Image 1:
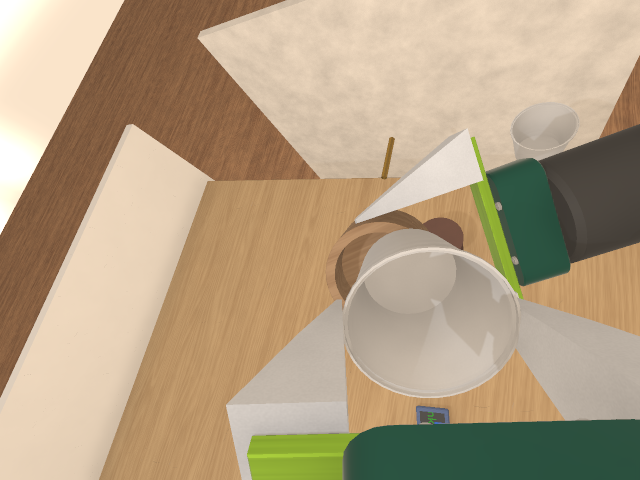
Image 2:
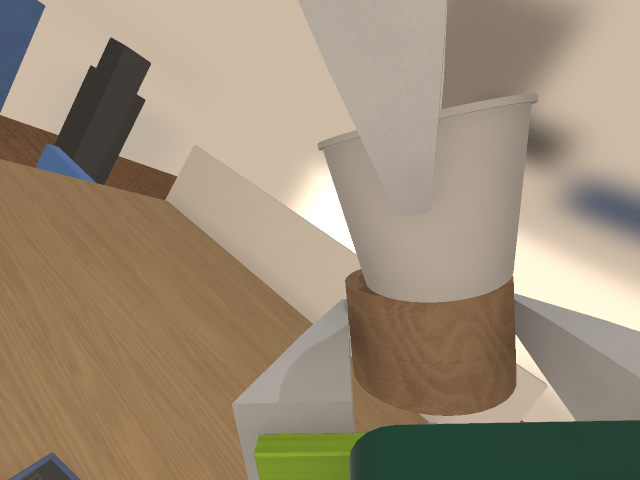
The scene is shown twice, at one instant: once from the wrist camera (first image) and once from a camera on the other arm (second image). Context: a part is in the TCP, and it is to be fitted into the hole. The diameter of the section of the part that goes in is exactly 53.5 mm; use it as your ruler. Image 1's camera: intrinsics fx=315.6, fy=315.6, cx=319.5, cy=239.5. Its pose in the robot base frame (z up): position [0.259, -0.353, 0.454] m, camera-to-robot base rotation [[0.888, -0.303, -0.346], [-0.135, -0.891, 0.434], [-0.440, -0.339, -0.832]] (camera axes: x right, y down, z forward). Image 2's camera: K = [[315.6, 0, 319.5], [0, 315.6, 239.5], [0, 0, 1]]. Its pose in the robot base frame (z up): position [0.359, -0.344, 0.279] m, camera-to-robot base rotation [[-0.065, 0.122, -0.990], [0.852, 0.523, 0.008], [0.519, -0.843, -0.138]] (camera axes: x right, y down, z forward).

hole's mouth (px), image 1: [380, 278]
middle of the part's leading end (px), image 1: [408, 273]
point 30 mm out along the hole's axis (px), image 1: [375, 299]
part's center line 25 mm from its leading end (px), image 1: [415, 293]
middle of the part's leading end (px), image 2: [433, 270]
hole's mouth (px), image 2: [422, 274]
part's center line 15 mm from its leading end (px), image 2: [429, 234]
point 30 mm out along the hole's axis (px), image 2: [418, 207]
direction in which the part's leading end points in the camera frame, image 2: [0.19, 0.95, 0.23]
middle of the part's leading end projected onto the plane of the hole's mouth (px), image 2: [434, 284]
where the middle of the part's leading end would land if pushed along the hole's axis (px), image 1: [408, 270]

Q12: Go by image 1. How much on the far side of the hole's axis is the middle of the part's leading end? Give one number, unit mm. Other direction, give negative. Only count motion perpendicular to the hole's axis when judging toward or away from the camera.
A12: -7.8

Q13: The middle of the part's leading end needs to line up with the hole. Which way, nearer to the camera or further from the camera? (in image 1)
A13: further

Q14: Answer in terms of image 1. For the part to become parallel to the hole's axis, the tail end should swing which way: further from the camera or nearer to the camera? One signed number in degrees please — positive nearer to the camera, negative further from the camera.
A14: 1.5

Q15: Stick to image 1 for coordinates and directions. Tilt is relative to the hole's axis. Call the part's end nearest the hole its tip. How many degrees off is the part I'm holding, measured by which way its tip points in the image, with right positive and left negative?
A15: -8.6°

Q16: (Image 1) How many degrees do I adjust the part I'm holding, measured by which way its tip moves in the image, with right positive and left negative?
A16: 8.6°

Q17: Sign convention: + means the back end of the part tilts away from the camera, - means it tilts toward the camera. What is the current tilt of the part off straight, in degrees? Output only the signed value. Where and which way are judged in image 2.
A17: -8.1

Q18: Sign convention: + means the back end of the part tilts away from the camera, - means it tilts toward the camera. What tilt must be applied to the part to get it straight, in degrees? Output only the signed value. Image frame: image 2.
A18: +8.1

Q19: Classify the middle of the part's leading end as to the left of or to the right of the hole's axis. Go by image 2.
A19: right

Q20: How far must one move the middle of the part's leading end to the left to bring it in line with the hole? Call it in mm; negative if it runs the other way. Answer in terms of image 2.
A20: 4.4
